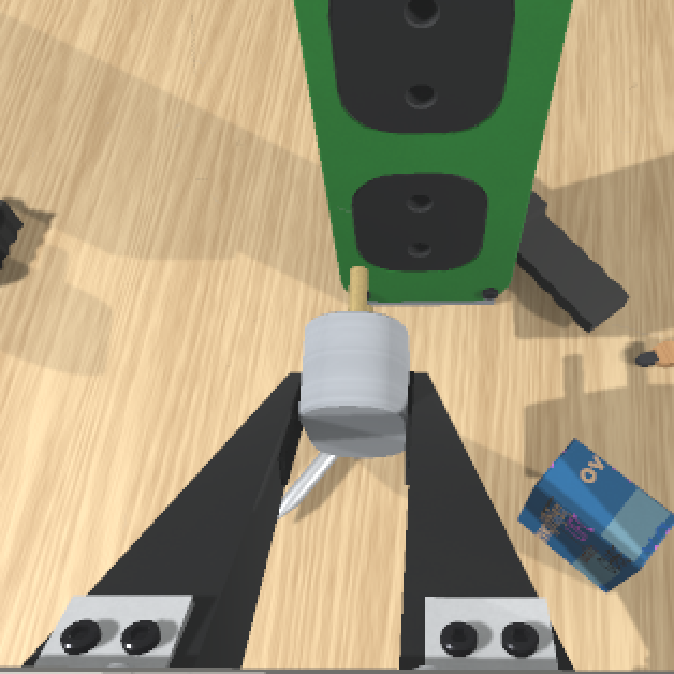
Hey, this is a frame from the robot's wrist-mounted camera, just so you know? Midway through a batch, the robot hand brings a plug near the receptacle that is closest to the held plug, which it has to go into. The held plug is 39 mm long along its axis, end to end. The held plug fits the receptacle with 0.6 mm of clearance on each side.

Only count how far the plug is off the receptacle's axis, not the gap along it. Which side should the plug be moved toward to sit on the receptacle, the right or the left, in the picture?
right

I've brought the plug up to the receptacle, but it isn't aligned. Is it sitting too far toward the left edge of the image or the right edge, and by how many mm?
The left edge, 14.2 mm

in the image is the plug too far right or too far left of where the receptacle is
too far left

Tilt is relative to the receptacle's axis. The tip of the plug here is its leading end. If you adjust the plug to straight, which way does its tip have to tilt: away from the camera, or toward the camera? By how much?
Away from the camera, 2 degrees

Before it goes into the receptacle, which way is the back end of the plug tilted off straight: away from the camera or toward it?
The back end is tilted 2° away from the camera.

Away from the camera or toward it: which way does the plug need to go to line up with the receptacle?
toward

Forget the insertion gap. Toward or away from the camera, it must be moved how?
Toward the camera

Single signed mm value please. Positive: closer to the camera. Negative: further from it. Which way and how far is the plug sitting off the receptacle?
-10.4
